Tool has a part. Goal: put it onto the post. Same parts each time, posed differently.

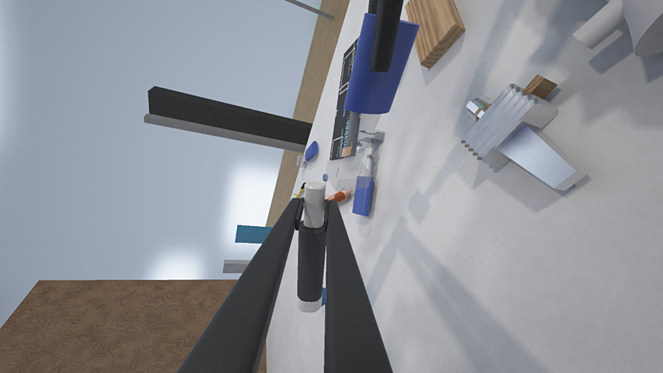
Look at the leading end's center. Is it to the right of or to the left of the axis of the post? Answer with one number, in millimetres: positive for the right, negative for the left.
17.7

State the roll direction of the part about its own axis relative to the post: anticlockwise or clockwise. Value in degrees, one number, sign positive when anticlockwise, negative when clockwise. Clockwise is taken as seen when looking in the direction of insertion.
24
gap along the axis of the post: 4.0 mm

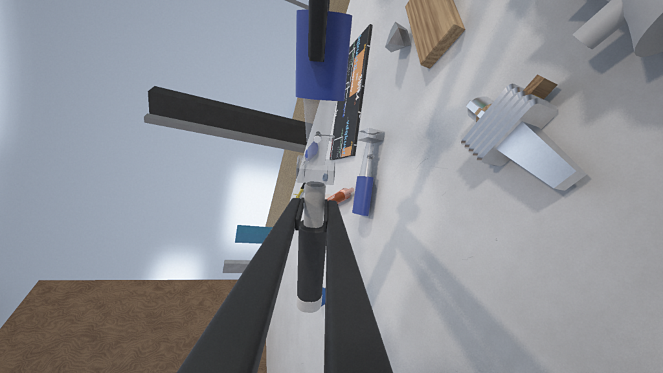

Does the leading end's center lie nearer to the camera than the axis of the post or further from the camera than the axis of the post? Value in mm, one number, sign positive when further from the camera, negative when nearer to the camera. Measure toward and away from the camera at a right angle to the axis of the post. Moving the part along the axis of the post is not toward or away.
0.0

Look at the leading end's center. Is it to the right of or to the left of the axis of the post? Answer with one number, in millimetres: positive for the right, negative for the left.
0.0

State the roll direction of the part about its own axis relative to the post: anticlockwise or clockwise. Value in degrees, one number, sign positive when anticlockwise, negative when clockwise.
0
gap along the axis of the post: 4.1 mm

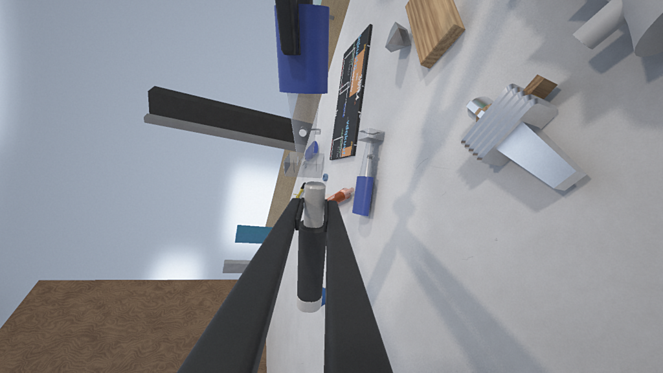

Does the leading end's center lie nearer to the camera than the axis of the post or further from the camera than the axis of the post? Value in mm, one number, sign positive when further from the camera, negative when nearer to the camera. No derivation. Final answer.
3.7

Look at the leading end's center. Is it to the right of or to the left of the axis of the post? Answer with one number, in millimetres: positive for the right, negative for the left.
-6.2

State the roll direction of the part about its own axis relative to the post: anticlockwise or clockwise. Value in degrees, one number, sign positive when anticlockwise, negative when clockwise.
-4
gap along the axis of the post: 6.1 mm
